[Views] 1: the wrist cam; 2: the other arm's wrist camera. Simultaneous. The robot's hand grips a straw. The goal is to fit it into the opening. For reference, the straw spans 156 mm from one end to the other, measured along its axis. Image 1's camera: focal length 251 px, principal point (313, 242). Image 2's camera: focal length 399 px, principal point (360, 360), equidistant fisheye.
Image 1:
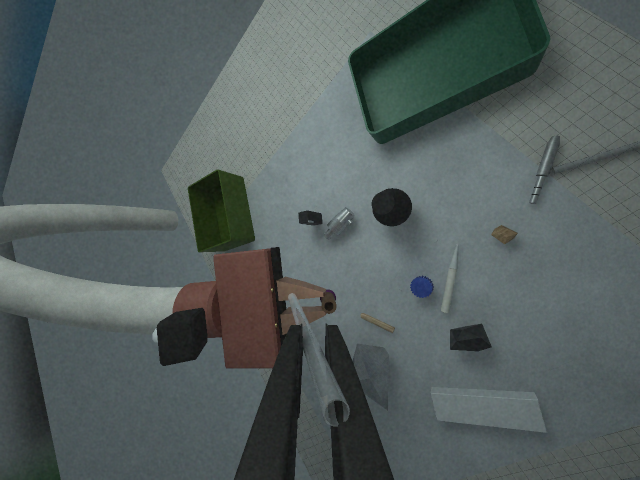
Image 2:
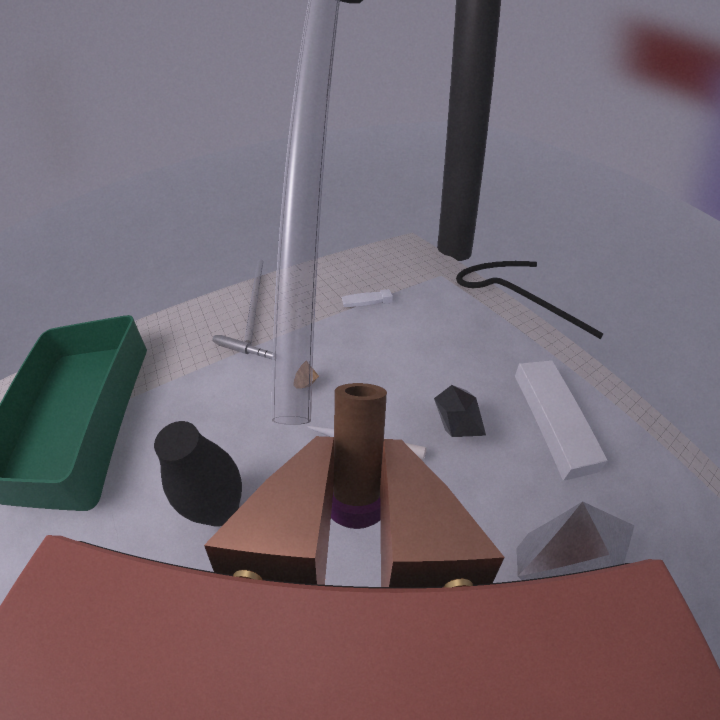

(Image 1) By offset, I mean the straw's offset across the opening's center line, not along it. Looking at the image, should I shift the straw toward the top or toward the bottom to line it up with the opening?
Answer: Shift it toward the bottom of the image.

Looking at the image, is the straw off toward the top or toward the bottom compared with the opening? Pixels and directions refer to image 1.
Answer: It's off toward the top of the image.

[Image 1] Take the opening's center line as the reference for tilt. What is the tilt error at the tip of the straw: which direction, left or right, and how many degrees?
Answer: Left, 11°

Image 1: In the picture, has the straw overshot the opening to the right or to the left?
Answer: It has overshot to the left.

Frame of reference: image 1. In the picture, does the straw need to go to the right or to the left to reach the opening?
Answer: It needs to go to the right.
